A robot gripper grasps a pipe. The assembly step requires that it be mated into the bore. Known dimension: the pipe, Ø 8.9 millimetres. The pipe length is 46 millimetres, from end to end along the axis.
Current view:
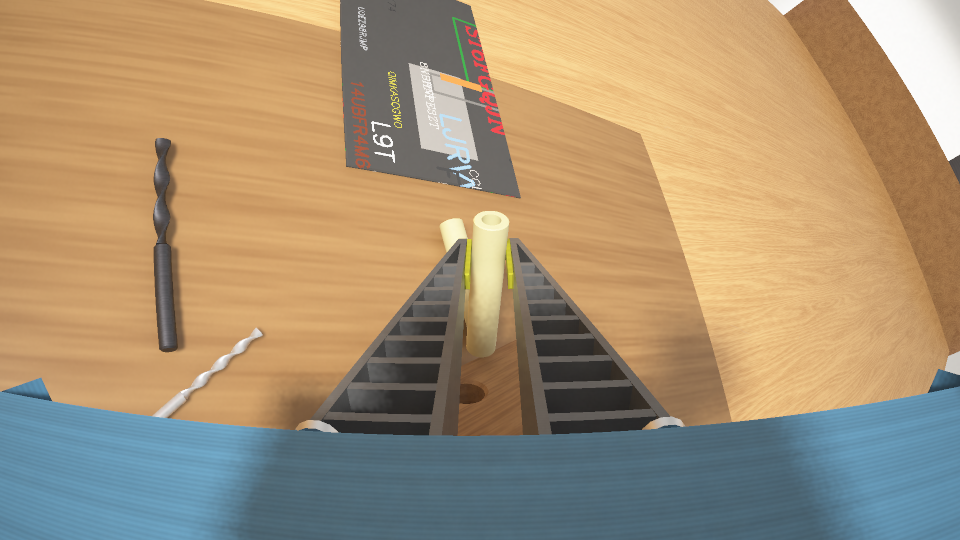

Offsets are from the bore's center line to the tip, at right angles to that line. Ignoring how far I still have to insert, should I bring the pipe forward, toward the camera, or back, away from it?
I should bring it forward.
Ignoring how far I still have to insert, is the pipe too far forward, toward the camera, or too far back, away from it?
It's too far back.
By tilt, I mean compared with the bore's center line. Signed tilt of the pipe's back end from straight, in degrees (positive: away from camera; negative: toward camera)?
-18°
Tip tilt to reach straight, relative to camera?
18° toward the camera.
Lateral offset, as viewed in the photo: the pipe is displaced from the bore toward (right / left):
Right
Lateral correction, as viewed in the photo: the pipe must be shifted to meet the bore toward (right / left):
Left
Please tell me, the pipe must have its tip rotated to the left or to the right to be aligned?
To the right.
